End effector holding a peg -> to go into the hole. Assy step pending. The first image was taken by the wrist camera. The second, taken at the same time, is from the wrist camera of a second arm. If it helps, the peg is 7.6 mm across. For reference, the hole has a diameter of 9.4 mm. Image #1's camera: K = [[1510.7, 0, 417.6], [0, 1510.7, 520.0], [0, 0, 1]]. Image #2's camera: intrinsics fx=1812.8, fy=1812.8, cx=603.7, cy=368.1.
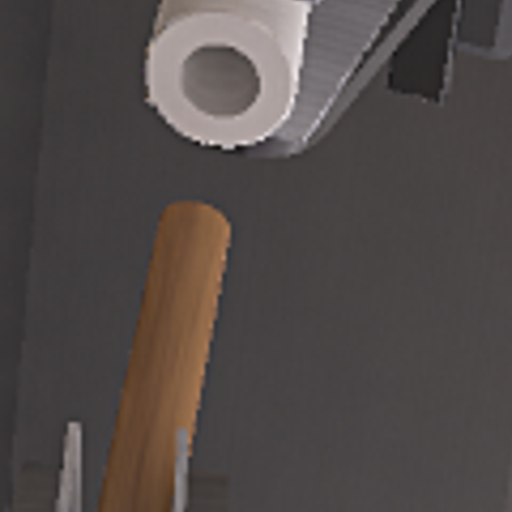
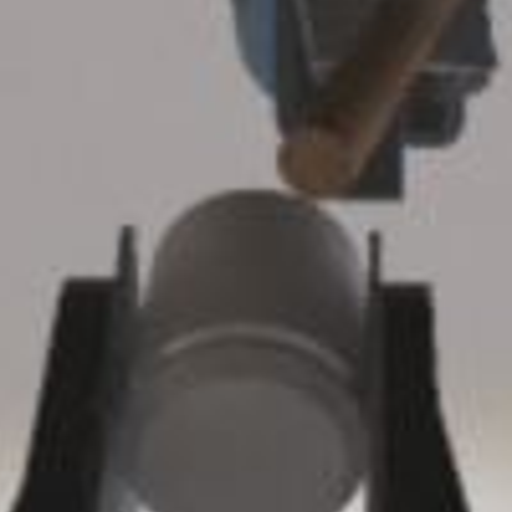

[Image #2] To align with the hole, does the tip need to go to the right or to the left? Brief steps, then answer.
Tip at (314, 165), hole at (258, 281)
Gap along the axis ≈ 23.0 mm
Pushed straight in, it lands at (311, 284)
Its miss has a component of 52.2 px to the right
Scale that way ≈ 12.16 px/mm
Offset = 52.2 / 12.16 = 4.3 mm
=> Left
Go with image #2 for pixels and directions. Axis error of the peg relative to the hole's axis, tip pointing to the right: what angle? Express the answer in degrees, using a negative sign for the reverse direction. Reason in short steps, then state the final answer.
Tip at (314, 165)
30 mm back along its center line: (390, 46)
If it were straight, that would be at (318, 46)
The difference has a component of 70.9 px to the right
At about 9.33 px/mm, that's 70.9 / 9.33 = 7.6 mm
Its back end leans asin(7.6 / 30) = 15° that way, so its tip points to the left
=> -15
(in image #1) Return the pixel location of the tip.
(194, 225)
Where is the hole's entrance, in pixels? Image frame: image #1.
(219, 81)
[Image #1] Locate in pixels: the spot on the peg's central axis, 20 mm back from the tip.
(164, 377)
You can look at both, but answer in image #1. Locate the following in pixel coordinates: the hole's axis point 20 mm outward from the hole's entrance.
(198, 176)
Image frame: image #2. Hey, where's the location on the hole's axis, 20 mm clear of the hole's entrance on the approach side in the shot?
(267, 176)
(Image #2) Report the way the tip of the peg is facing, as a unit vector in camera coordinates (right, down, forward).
[-0.14, 0.52, -0.84]
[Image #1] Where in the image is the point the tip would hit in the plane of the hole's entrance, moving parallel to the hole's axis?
(219, 114)
